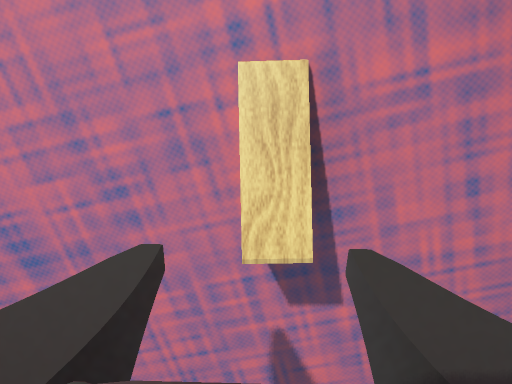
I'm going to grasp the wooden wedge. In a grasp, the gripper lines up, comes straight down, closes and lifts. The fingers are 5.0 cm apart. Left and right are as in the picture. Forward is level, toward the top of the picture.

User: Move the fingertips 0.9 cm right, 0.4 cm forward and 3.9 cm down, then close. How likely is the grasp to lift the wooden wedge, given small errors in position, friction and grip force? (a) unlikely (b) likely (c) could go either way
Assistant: b

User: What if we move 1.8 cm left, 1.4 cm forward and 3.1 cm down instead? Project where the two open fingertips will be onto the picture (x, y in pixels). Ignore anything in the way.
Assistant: (128, 169) and (276, 172)

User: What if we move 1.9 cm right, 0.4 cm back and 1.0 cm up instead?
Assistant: (230, 292) and (429, 297)

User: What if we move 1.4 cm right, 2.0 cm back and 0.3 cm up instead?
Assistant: (218, 322) and (392, 327)
